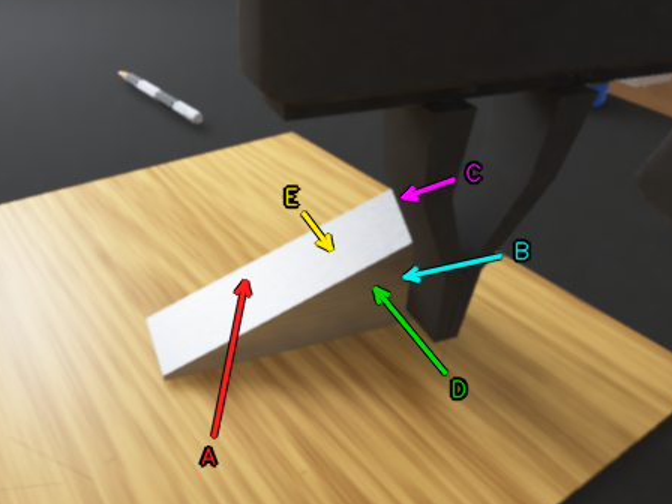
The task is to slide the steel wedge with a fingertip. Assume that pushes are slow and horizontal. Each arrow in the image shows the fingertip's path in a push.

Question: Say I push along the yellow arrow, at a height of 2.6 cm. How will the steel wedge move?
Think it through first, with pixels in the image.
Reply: The push goes from (304, 213) to (330, 248).
In the image, it goes mostly down.
The center of mass is at (335, 280). Projected to the push's height, it's at (337, 258).
The push's line passes through the center of mass.
Pushing down, through the center of mass, slides it with almost no turn.
Answer: It slides along with almost no turn.
